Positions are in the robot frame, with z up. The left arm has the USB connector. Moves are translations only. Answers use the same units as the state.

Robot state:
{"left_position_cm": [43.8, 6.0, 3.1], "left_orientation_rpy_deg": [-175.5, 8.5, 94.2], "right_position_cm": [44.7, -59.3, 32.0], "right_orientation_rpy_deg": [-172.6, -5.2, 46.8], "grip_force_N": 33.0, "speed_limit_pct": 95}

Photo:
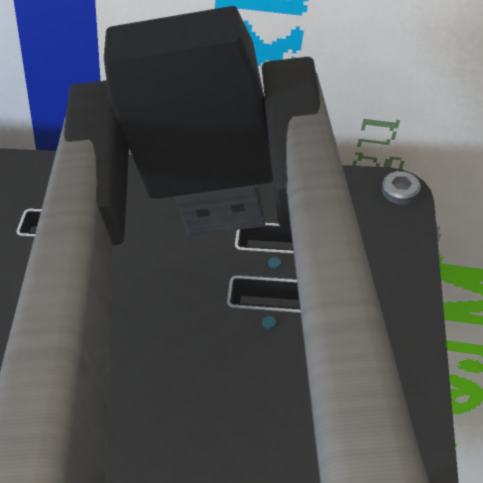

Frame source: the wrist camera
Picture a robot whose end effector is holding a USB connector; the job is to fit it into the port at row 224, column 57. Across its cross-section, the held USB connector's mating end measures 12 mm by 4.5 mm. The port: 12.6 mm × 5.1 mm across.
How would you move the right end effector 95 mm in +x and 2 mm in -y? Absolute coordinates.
[54.2, -59.5, 32.0]
